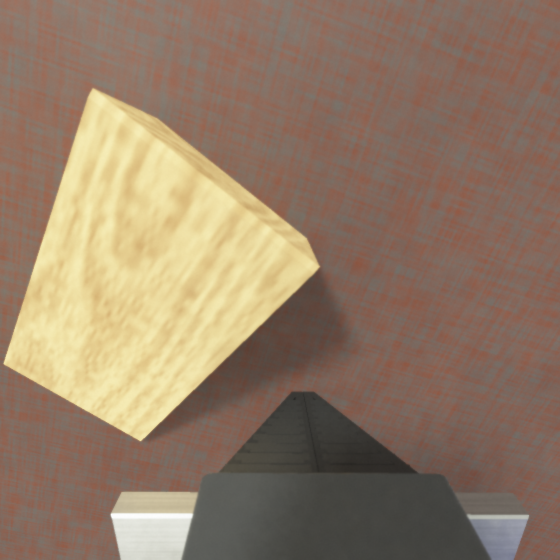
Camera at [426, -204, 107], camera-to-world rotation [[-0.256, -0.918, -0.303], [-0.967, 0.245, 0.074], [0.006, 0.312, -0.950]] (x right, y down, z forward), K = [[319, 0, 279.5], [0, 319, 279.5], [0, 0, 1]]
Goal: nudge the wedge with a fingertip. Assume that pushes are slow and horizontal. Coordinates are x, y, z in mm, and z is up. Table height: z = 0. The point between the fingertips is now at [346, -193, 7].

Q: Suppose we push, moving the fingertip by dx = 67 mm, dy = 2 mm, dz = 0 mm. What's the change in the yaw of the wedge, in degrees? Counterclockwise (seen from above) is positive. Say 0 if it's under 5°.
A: 32

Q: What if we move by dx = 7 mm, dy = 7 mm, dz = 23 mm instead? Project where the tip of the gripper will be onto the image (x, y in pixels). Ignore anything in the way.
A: [280, 437]

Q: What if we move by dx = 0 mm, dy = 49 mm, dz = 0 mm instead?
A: [179, 426]
